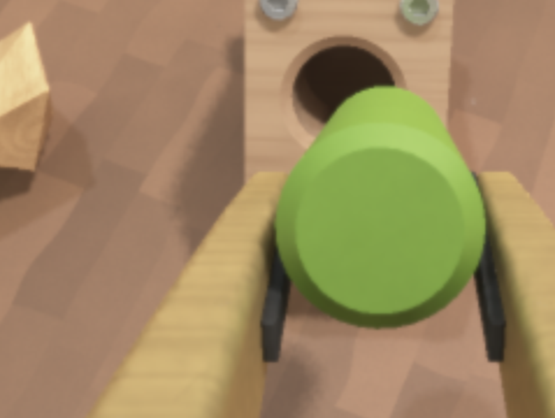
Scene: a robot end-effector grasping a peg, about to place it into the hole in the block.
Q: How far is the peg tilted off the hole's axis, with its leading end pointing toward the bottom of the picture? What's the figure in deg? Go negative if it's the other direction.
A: 9
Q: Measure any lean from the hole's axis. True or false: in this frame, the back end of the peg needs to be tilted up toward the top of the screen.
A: False
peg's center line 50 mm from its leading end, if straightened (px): (387, 296)
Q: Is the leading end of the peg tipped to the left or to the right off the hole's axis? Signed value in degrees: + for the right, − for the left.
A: 1
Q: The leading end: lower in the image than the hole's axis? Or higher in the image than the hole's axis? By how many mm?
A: lower, 0.4 mm
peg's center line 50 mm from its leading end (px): (381, 209)
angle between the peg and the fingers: 16°
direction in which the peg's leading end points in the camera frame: [0.01, -0.10, 0.99]
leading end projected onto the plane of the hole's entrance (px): (385, 102)
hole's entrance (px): (343, 99)
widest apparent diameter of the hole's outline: 106 px
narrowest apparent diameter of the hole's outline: 102 px
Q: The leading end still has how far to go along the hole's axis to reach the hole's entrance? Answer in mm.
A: Unclear from nearly end-on: probably 17 to 35 mm. A side view would help.
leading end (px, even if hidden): (385, 147)
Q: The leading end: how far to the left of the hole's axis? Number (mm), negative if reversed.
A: -6.8
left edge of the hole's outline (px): (290, 99)
